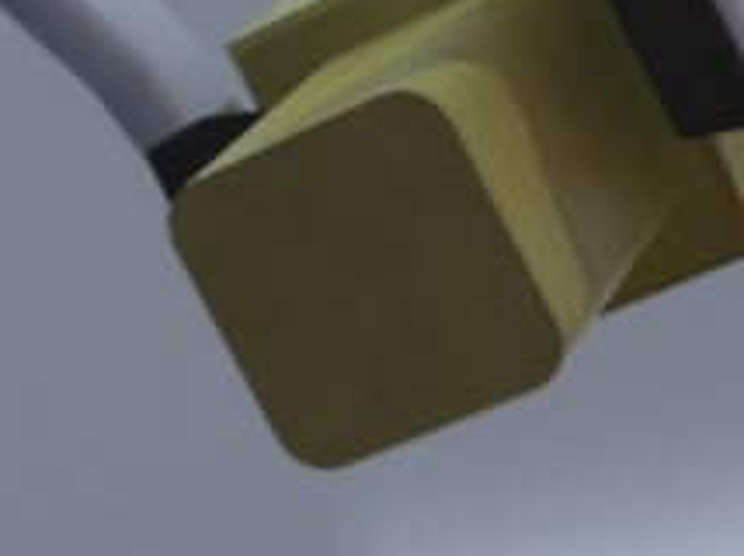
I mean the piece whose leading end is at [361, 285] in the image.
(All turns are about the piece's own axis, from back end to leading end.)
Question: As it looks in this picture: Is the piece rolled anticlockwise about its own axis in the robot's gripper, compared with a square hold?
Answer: no

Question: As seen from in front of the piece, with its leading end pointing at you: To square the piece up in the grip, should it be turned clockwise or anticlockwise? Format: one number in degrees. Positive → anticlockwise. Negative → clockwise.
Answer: +5
